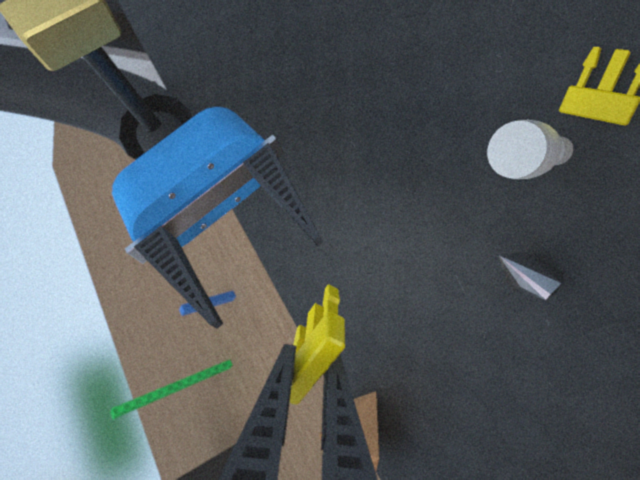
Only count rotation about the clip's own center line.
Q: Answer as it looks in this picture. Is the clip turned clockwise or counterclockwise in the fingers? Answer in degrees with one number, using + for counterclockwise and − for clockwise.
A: -22.9
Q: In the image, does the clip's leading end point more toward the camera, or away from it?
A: Away
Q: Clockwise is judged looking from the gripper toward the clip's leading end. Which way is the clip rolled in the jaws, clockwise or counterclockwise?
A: Clockwise
